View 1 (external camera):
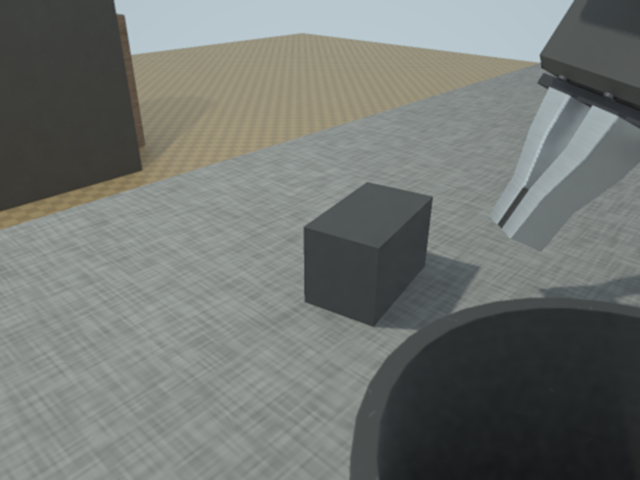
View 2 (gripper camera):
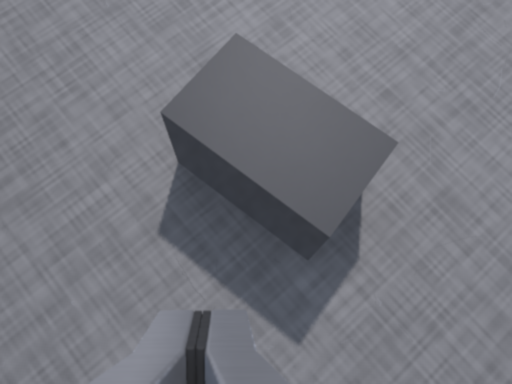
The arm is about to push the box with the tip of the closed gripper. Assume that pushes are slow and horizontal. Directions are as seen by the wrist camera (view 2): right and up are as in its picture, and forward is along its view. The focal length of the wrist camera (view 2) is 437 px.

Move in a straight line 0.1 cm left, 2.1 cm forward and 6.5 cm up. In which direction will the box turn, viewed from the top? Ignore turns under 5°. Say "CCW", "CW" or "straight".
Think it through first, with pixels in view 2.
The push goes from [203, 341] to [207, 121].
In view 2, it goes mostly up.
The center of mass is at [274, 153]. Projected to the push's height, it's at [278, 133].
The push's line passes left of the center of mass.
Pushing up, left of the center of mass, turns it clockwise.
Answer: CW

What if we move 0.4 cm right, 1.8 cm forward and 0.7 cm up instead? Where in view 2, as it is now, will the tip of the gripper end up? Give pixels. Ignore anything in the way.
[223, 301]

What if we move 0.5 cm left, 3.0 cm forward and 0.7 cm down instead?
[198, 333]

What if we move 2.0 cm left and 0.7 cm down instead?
[132, 368]
